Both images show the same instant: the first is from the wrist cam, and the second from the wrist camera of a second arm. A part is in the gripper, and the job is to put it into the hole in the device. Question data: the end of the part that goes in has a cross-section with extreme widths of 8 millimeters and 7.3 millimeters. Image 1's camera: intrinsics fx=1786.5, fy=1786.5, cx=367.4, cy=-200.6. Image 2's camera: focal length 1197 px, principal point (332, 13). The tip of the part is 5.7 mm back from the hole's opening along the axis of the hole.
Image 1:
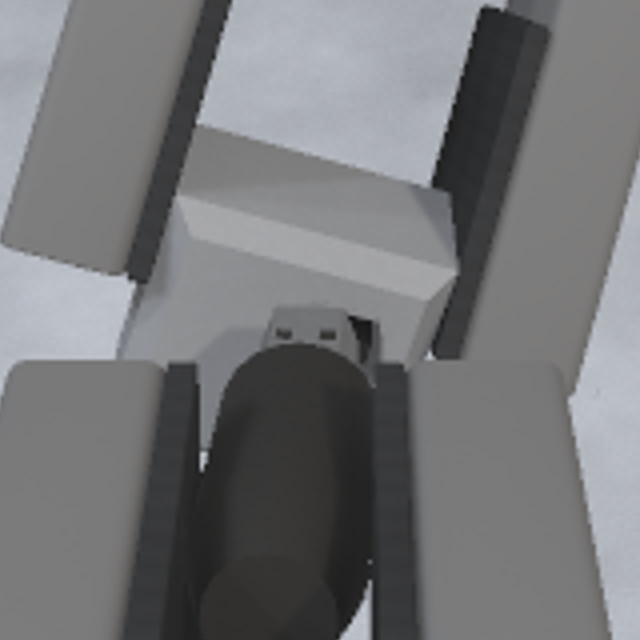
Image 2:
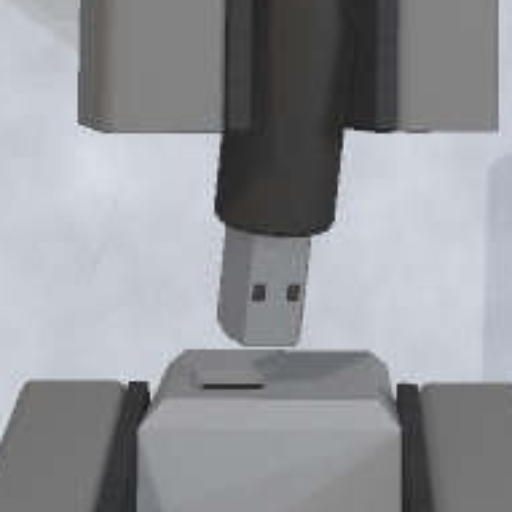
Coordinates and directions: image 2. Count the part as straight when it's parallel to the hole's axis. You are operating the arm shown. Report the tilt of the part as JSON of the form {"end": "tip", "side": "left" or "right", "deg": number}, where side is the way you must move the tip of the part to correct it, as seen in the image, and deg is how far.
{"end": "tip", "side": "right", "deg": 5}
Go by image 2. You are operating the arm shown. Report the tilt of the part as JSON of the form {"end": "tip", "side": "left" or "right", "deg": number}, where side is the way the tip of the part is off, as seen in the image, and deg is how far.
{"end": "tip", "side": "left", "deg": 5}
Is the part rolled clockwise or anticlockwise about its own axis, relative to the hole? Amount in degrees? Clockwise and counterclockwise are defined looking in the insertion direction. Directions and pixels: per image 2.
anticlockwise, 17°
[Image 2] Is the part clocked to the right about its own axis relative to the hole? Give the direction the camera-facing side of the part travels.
yes
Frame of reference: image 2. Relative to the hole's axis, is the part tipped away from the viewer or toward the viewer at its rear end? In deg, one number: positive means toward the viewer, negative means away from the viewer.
8
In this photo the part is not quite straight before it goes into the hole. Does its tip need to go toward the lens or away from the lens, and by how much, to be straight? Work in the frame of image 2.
Toward the lens, 8°
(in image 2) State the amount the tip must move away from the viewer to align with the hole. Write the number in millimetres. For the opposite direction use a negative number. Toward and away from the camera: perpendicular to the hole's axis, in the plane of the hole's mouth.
4
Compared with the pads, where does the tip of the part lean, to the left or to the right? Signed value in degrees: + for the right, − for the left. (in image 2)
-3
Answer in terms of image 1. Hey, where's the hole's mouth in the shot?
(333, 351)
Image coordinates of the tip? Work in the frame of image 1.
(309, 347)
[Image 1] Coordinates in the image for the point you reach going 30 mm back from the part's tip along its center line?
(280, 542)
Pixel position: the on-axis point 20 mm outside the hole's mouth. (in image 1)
(333, 504)
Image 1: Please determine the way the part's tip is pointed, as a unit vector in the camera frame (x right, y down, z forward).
[0.03, -0.13, 0.99]
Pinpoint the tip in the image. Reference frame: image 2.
(261, 333)
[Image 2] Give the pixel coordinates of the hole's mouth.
(232, 379)
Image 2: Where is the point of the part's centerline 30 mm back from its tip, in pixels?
(291, 46)
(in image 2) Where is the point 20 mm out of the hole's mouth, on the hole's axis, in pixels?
(235, 189)
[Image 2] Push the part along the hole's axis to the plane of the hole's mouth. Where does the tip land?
(260, 388)
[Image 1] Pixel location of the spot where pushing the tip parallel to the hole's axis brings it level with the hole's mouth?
(310, 309)
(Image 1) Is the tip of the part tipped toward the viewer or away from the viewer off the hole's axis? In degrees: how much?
away, 9°
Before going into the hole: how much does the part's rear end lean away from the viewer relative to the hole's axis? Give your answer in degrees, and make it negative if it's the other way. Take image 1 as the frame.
-9
